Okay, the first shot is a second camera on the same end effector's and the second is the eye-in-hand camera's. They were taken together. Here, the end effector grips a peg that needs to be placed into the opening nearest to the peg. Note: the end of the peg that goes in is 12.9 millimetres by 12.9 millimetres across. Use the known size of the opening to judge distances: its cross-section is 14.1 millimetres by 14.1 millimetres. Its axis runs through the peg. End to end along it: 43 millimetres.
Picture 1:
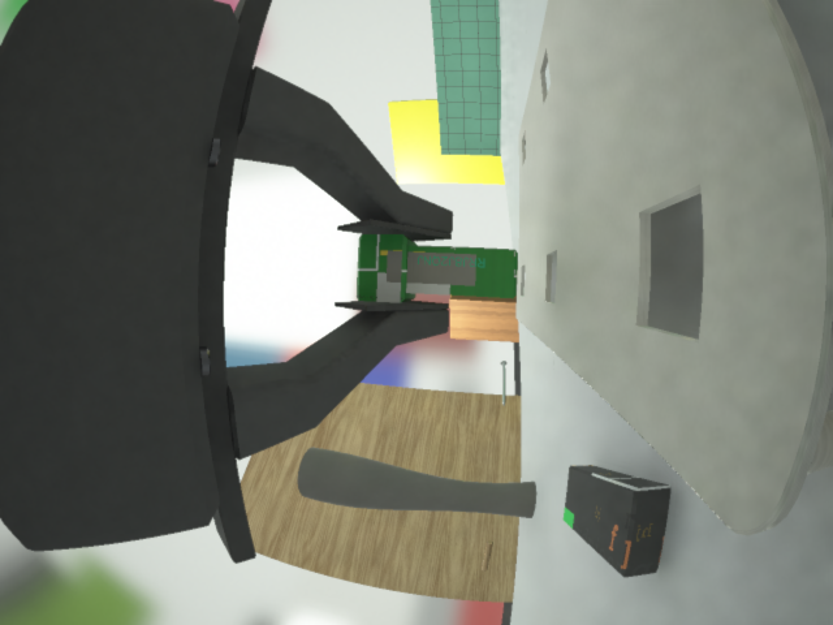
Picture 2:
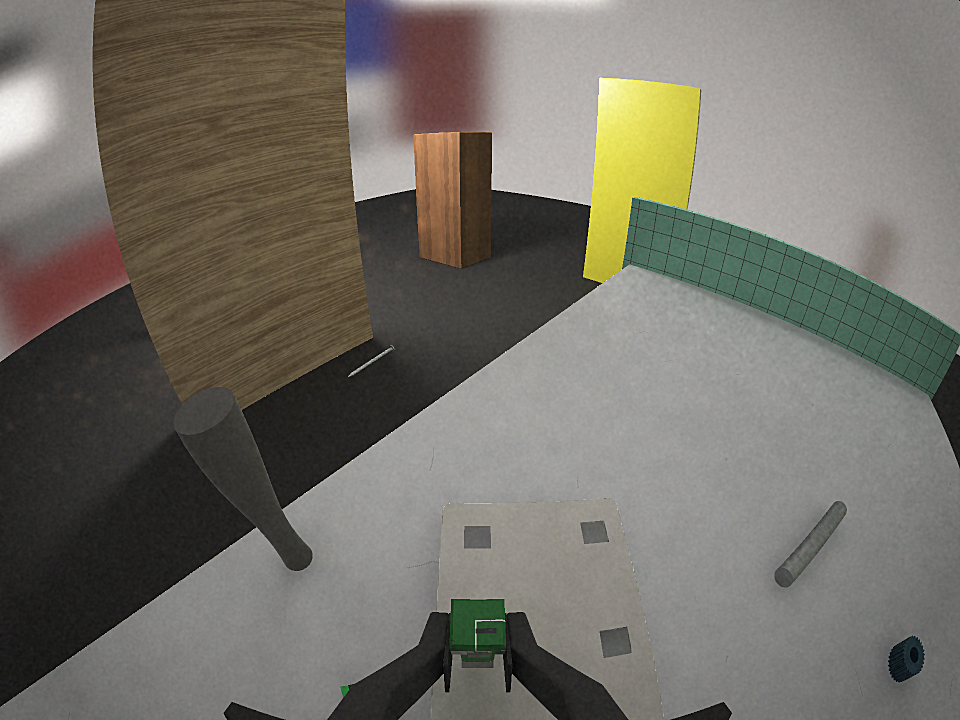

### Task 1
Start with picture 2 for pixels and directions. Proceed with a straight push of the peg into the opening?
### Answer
Yes. It's lined up and straight, so guide it straight in.
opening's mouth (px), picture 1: [550, 277]
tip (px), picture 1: [515, 274]
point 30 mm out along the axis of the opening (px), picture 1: [444, 271]
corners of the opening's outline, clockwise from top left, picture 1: [547, 254], [557, 249], [554, 304], [544, 301]
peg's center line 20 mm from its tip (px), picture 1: [444, 271]
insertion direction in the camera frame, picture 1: [0.98, 0.05, -0.17]
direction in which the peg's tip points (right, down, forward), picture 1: [0.98, 0.06, -0.17]
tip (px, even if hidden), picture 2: [477, 648]
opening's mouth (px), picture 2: [477, 653]
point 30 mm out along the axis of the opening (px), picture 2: [477, 639]
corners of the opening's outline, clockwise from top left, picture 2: [461, 639], [493, 639], [493, 667], [461, 667]
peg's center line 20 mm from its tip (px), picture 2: [477, 638]
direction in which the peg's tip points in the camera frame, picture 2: [0.00, 0.81, 0.58]
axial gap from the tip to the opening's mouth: 10.1 mm
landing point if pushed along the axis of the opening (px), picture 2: [477, 652]
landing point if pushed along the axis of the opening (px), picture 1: [550, 277]
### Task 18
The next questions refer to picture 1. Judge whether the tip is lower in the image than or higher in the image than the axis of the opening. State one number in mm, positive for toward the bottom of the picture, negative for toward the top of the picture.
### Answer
-0.1
